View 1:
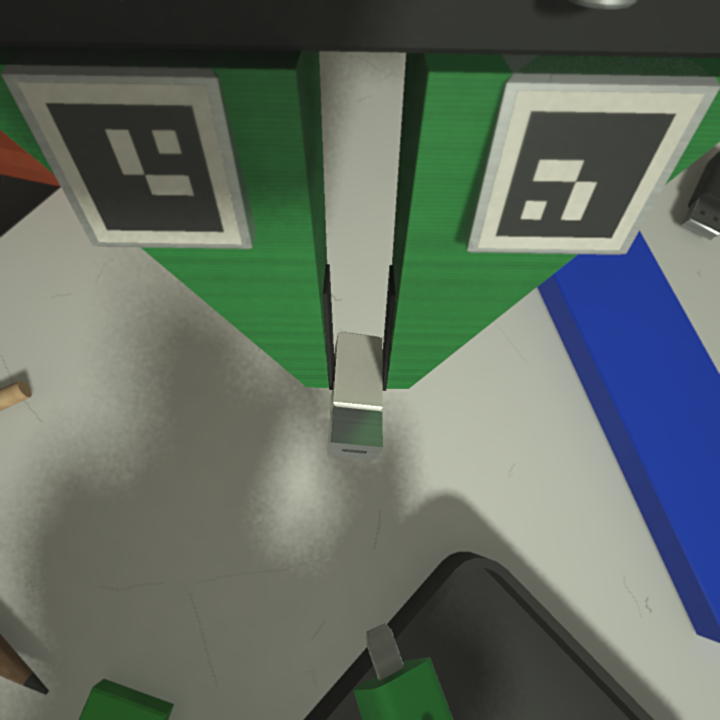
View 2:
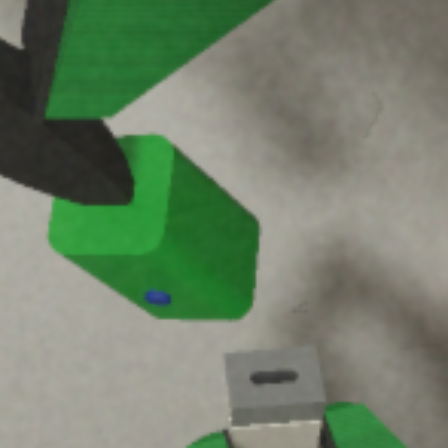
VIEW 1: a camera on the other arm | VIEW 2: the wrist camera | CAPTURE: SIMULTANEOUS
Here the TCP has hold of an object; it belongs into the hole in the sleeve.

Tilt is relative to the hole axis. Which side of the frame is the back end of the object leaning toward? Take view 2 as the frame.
Left
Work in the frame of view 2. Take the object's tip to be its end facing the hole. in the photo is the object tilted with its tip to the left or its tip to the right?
right
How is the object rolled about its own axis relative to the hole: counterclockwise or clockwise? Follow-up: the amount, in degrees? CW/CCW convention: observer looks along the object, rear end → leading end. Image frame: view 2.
clockwise, 15 deg
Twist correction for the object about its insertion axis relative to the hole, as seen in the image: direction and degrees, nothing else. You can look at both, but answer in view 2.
counterclockwise 15°
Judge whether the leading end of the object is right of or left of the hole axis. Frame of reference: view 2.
left
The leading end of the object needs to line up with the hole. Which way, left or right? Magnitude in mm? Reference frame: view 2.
right, 4.0 mm
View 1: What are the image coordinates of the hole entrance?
[354, 451]
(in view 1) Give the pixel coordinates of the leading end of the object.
[375, 627]
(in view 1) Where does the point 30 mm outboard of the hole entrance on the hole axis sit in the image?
[346, 663]
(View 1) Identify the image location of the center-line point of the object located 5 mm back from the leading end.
[389, 667]
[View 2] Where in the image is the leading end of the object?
[230, 287]
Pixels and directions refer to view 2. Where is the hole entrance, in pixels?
[274, 377]
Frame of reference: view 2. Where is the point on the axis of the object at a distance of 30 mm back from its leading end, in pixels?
[49, 148]
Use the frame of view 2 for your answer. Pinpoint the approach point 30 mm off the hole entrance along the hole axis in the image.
[282, 267]
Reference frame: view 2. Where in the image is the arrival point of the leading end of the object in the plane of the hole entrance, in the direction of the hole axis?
[231, 377]
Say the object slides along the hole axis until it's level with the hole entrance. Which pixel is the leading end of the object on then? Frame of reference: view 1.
[376, 454]
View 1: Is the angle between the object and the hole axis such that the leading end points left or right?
left
